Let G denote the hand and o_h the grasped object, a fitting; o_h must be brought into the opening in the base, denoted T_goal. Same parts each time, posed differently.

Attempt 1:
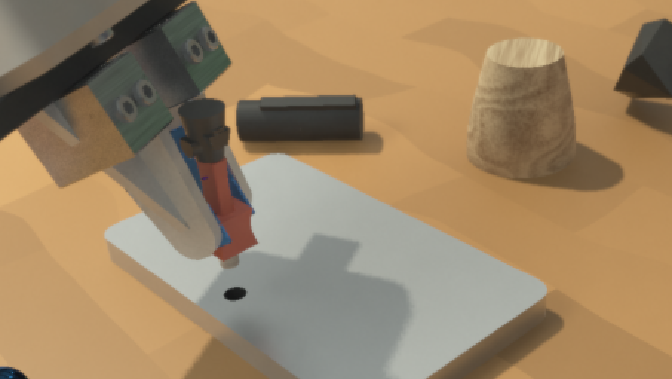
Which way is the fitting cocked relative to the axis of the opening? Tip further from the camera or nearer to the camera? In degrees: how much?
0°

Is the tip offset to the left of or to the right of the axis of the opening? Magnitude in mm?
0.0 mm

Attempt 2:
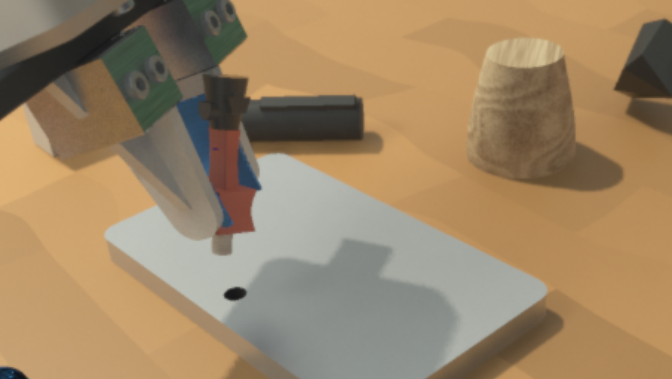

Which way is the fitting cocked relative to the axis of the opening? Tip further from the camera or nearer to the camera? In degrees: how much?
nearer, 18°

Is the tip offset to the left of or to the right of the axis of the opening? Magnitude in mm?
left, 1.4 mm

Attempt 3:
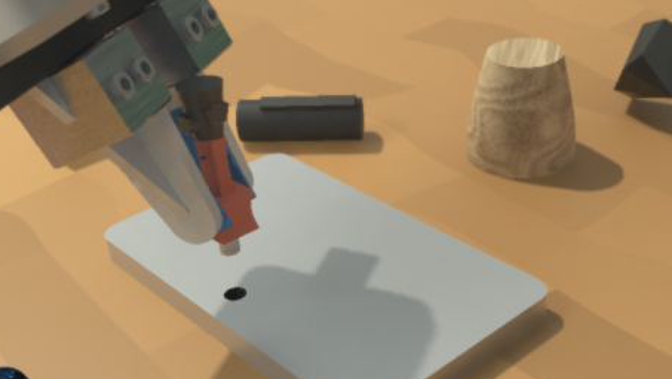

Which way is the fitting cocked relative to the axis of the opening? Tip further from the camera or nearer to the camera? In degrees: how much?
nearer, 4°

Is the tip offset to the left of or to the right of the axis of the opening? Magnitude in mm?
right, 0.7 mm

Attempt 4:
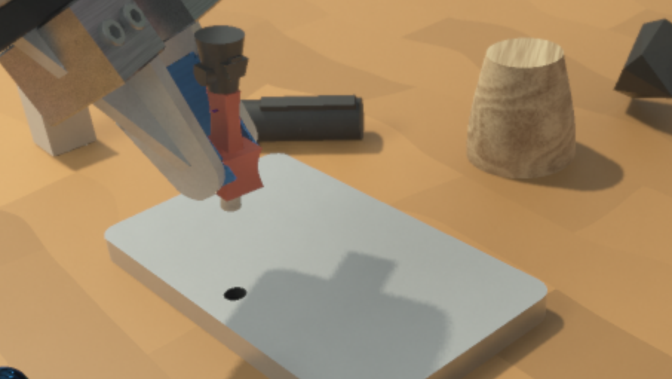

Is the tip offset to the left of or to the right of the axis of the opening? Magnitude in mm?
right, 2.7 mm

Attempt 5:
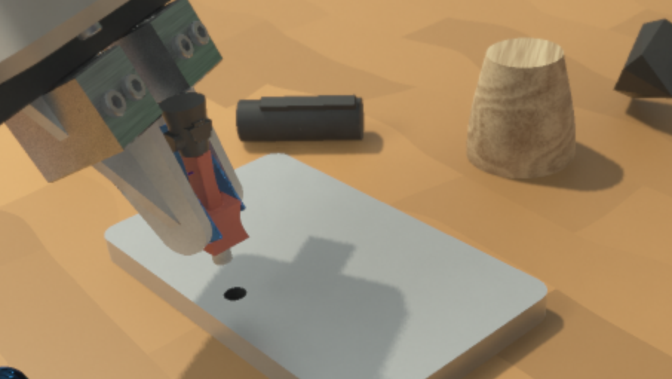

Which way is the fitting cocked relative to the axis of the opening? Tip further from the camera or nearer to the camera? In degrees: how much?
nearer, 3°

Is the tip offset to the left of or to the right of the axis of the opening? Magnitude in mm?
left, 1.5 mm

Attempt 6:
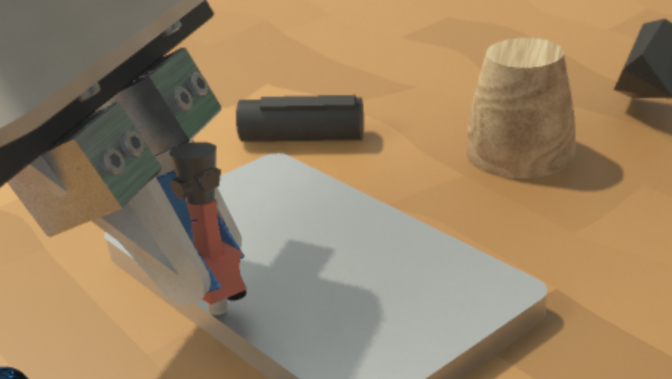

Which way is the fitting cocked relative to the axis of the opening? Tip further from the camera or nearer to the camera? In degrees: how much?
nearer, 6°

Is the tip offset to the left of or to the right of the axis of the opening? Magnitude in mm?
left, 4.9 mm
